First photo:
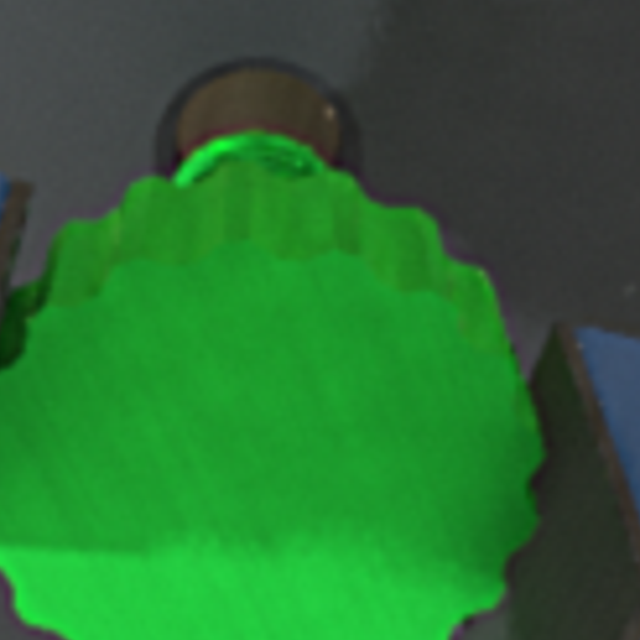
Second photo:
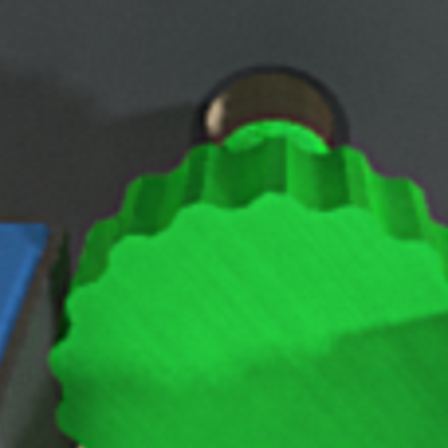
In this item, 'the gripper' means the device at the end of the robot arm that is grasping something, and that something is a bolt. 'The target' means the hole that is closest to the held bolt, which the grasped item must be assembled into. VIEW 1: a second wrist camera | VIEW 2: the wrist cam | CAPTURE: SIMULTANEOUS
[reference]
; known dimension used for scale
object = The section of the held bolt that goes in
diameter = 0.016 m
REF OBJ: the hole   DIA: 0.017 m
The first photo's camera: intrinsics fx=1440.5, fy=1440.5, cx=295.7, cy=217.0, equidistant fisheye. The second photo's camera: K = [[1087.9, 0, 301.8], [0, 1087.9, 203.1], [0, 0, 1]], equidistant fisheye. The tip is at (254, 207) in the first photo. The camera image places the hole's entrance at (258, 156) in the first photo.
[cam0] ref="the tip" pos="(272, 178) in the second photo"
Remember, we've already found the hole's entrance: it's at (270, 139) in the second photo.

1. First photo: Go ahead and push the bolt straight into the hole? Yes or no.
Yes. It's lined up and straight, so push it straight in.
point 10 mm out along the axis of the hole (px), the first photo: (258, 199)
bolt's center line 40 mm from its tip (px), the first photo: (252, 465)
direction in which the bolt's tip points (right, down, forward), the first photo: [-0.02, -0.44, 0.90]
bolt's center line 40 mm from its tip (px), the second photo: (272, 368)
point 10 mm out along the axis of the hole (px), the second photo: (269, 171)
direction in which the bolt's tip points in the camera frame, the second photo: [-0.02, -0.44, 0.90]
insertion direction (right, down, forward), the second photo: [-0.02, -0.44, 0.90]
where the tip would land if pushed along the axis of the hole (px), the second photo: (273, 140)
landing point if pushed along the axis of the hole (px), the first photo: (254, 155)
